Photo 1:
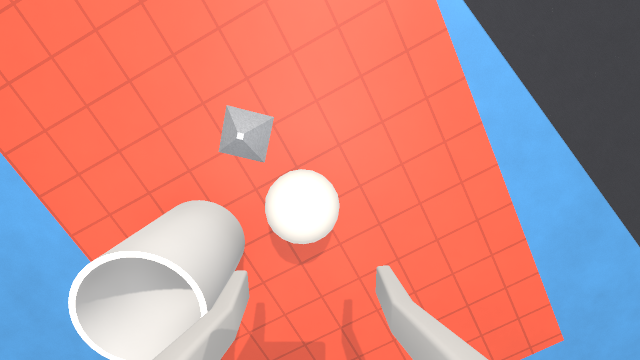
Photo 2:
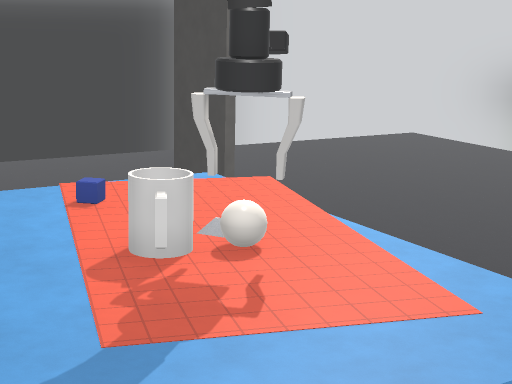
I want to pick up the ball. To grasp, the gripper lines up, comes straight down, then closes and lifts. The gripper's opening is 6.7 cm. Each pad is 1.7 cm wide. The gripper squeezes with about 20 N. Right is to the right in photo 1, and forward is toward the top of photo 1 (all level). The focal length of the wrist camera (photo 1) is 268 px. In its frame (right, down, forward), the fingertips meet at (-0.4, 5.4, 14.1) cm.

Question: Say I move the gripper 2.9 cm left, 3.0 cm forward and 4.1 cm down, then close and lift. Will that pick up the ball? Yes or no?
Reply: No

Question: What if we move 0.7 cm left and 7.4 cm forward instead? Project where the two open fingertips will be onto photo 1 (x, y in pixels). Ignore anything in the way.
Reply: (222, 142) and (367, 140)

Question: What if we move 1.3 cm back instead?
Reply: (249, 307) and (374, 302)

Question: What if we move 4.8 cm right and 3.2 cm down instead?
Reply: (334, 252) and (436, 249)

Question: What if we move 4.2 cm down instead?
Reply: (262, 247) and (361, 244)

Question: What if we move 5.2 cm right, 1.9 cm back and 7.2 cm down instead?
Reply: (334, 250) and (416, 248)

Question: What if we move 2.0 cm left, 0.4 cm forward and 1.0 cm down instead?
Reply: (216, 269) and (337, 264)

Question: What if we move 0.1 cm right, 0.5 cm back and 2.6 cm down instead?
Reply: (259, 266) and (366, 262)

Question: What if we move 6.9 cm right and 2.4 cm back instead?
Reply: (377, 320) and (496, 315)
